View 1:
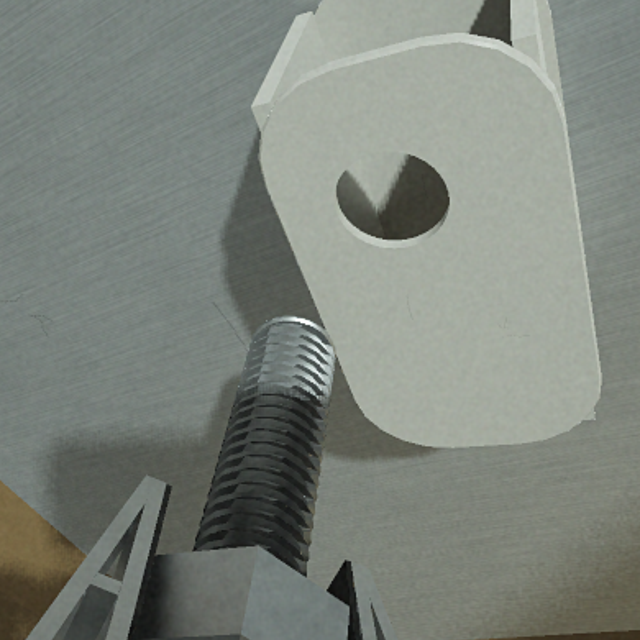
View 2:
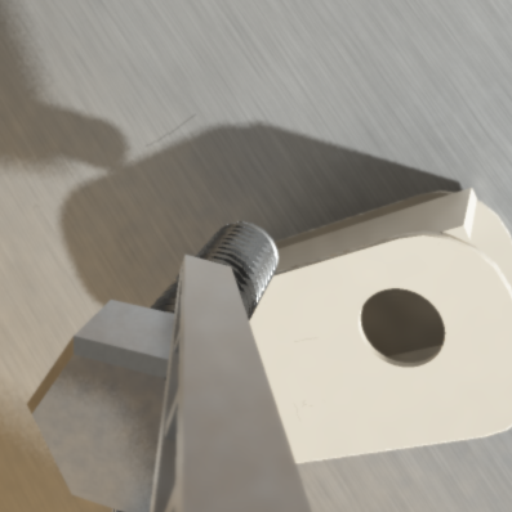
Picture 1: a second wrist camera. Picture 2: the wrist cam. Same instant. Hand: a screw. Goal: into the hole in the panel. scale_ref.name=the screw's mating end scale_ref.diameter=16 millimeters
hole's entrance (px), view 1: (390, 202)
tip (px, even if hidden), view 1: (293, 348)
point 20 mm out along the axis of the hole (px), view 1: (375, 286)
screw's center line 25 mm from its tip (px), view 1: (272, 449)
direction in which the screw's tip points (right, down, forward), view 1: [0.16, -0.58, 0.80]
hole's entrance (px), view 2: (400, 328)
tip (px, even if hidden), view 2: (244, 253)
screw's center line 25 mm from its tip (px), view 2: (210, 302)
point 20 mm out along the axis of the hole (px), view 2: (384, 373)
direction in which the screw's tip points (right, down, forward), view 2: [0.33, -0.22, 0.92]
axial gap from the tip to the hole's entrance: 1.0 mm
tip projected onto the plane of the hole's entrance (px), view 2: (246, 252)
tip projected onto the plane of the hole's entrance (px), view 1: (294, 344)
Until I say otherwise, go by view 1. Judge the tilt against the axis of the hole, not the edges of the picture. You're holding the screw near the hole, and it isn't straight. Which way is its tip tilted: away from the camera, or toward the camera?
away
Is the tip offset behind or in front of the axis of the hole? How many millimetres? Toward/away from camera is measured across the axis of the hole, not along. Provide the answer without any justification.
34.4 mm behind
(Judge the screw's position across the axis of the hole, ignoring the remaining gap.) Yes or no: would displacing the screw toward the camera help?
Yes
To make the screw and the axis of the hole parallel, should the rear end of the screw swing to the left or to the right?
left
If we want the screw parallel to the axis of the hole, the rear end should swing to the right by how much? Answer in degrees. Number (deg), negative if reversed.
-3
